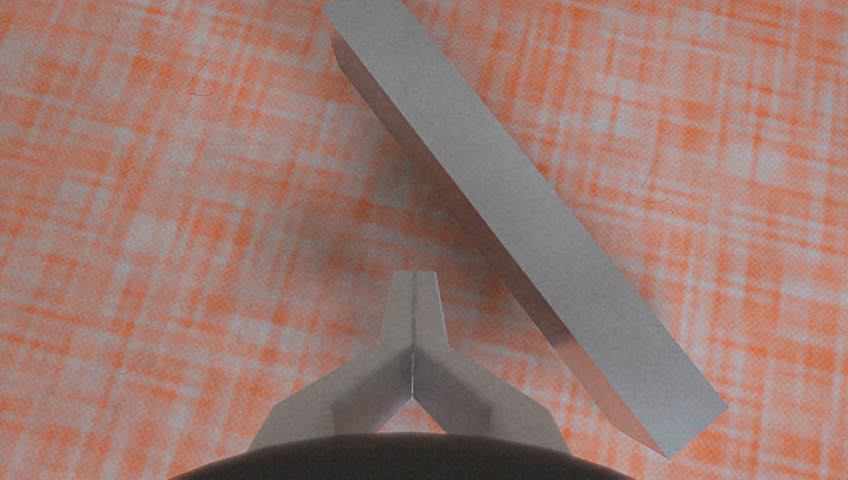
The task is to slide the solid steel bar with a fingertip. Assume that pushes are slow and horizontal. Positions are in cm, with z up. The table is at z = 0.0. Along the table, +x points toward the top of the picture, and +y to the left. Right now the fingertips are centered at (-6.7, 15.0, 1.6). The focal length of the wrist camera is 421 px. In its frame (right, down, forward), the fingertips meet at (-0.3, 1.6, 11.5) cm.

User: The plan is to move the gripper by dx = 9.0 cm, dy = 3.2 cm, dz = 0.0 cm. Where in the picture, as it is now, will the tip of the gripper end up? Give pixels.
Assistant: (312, 0)

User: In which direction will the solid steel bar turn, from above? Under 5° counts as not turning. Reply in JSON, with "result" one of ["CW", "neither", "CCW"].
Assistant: {"result": "neither"}
